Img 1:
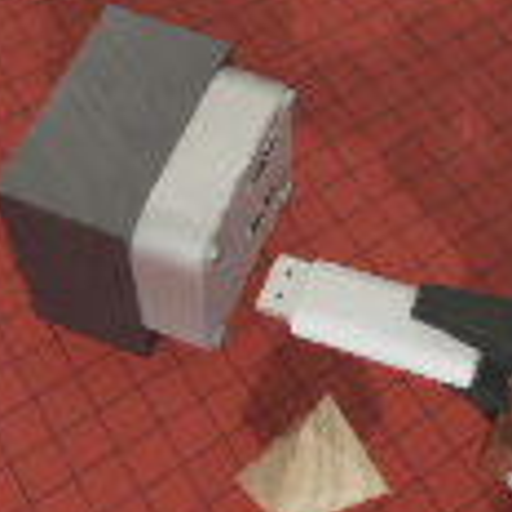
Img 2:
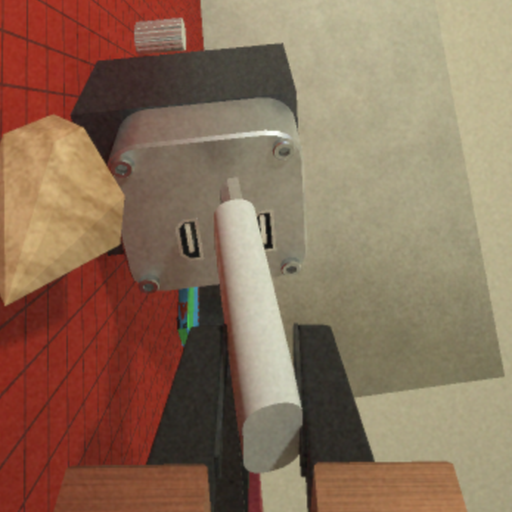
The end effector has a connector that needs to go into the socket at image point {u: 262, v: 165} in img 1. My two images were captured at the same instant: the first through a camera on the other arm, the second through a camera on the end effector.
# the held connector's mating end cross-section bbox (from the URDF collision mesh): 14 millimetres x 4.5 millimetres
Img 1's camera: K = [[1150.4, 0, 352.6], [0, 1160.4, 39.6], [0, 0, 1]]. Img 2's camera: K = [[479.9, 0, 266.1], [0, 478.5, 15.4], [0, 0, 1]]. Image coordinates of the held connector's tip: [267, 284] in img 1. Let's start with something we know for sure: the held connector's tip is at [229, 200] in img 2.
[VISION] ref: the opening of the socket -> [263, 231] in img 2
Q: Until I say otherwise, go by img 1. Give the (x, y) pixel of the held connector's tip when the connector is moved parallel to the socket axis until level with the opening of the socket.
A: [221, 267]

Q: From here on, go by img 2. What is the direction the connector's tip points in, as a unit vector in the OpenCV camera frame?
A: [-0.20, -0.38, 0.90]

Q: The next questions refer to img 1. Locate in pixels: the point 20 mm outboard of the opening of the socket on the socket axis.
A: [340, 192]

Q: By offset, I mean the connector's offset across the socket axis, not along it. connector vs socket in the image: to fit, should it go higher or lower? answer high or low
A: high

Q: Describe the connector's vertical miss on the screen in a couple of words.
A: Too far down

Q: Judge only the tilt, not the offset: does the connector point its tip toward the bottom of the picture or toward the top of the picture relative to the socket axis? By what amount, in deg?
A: down, 3 deg

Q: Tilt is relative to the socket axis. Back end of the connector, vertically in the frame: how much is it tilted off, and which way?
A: 3°, up

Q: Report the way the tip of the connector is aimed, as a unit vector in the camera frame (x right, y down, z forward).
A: [-0.94, -0.23, 0.25]

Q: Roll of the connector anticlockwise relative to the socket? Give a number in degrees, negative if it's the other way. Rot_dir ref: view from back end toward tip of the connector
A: -4

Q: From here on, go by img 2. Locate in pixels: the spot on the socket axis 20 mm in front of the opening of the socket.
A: [269, 294]

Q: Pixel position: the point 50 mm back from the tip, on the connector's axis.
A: [272, 435]

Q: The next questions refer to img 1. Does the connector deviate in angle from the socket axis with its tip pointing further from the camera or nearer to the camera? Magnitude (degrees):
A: further, 6 deg

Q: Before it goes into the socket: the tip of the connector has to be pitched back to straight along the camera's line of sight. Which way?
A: Toward the lens

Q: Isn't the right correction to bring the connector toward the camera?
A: No

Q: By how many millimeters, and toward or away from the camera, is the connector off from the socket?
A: 4.1 mm toward the camera.

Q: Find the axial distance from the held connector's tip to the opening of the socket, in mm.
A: 11.6 mm

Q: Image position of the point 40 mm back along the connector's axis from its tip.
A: [433, 335]

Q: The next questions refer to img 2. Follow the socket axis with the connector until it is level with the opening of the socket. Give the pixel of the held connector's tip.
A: [228, 168]

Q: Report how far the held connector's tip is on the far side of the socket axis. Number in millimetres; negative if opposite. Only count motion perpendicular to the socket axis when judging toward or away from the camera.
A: -24.2
